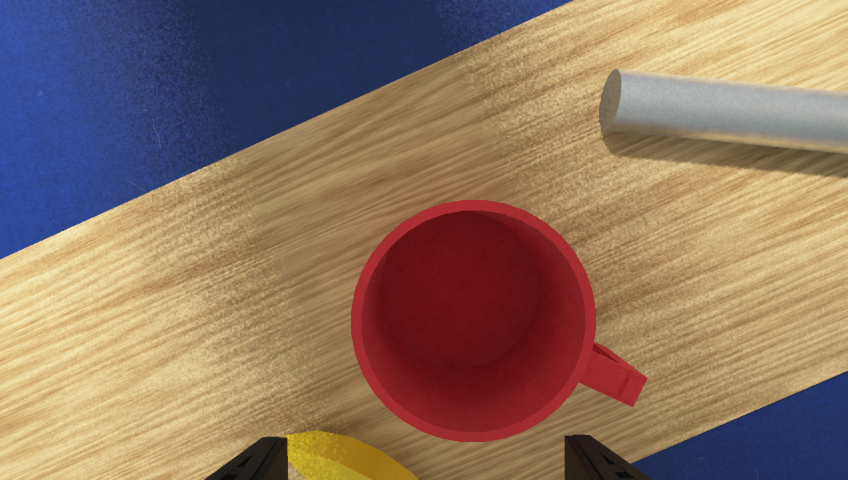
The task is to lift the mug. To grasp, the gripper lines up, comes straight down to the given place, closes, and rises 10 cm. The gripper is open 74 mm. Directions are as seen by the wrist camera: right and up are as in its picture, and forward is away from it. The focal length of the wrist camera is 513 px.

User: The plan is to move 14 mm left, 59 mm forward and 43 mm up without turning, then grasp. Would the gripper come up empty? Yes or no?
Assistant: No

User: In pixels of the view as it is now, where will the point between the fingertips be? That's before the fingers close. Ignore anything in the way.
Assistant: (390, 281)

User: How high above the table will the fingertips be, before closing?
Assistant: 48 mm

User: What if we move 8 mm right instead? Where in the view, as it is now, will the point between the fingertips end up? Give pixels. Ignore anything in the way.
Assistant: (455, 459)

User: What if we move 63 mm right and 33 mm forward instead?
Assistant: (616, 416)

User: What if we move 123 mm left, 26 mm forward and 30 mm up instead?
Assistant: (40, 330)
